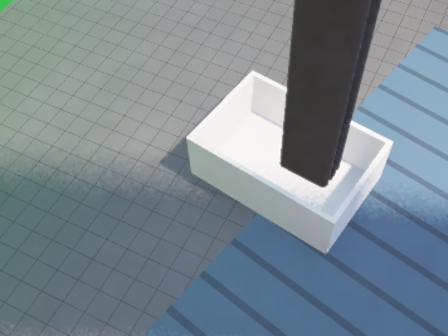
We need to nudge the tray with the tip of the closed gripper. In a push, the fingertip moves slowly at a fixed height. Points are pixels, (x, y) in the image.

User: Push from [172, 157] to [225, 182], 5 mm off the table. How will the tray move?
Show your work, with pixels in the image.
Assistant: In the image, it goes mostly right.
The center of mass is at [287, 162]. Projected to the push's height, it's at [286, 171].
The push's line passes below the center of mass.
Pushing right, below the center of mass, turns it counterclockwise.
Answer: It slides, and turns counterclockwise by about 15° (seen from above).
